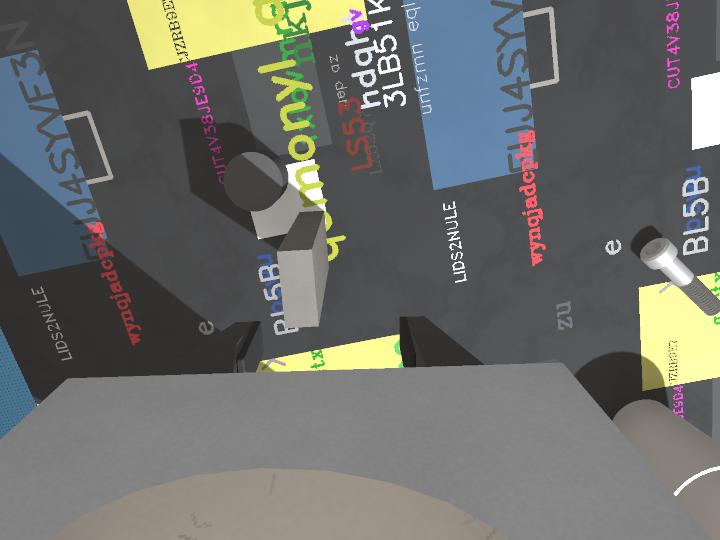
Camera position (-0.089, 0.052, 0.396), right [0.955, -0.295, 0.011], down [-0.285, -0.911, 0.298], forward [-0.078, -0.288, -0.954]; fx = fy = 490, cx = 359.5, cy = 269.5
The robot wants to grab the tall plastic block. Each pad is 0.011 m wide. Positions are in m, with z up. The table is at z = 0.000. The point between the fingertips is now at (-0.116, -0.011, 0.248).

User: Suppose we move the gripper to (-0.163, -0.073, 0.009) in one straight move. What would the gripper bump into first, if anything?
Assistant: The tall plastic block

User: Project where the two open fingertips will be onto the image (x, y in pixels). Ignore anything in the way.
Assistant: (286, 294) and (340, 292)
